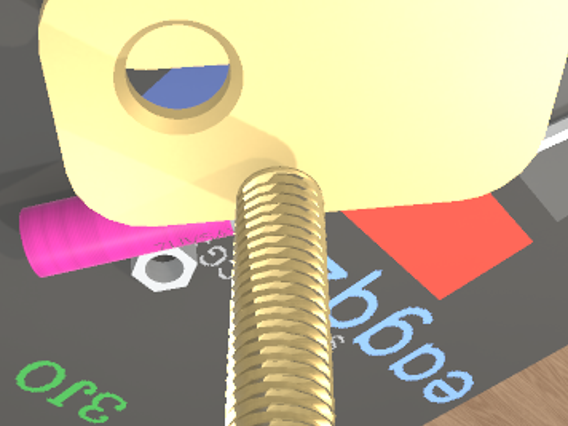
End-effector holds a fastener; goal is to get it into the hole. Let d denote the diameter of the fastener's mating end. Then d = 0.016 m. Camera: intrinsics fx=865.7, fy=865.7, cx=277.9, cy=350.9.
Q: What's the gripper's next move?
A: Tilt the fastener's back end 7.5 degrees right, pivoting on its leading end. Move the fastener 13.6 mm left and 23.6 mm closer to the camera. Then push it straight in.
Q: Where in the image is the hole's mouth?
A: (179, 80)
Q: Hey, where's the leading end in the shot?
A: (279, 199)
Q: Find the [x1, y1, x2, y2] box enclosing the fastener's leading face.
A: [239, 167, 320, 229]
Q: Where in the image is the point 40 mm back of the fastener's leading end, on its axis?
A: (280, 376)
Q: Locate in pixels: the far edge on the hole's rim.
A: (188, 125)
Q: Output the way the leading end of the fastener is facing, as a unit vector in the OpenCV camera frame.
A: [0.00, -0.77, 0.64]
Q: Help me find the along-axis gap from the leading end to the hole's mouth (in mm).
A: 4.5 mm
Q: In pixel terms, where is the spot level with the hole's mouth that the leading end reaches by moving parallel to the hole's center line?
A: (276, 183)
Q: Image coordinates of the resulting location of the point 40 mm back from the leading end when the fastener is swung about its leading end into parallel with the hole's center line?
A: (315, 371)
